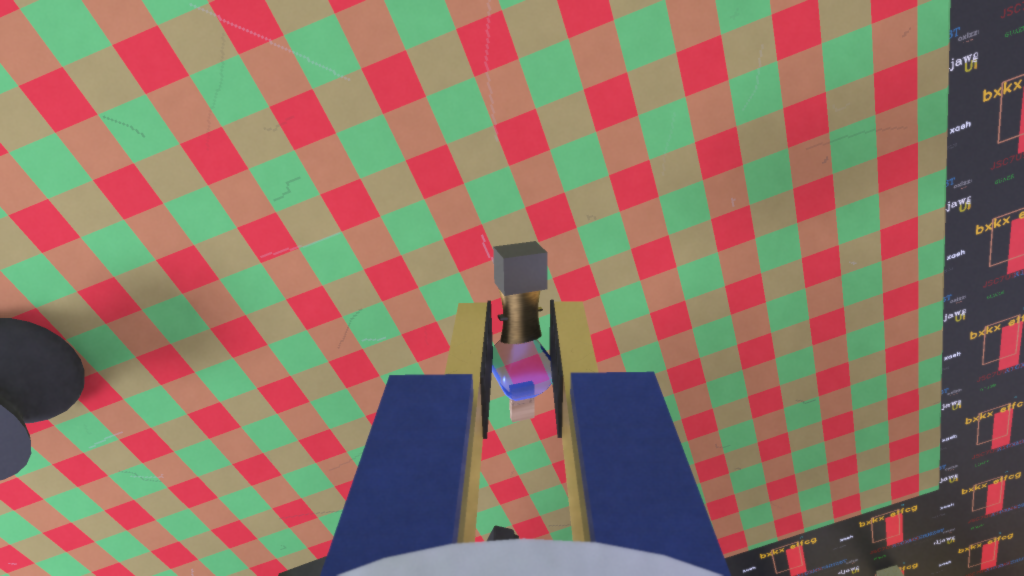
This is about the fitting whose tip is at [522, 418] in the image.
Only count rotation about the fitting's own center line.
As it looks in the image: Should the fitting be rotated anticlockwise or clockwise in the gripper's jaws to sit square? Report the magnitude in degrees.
Clockwise, 18 deg
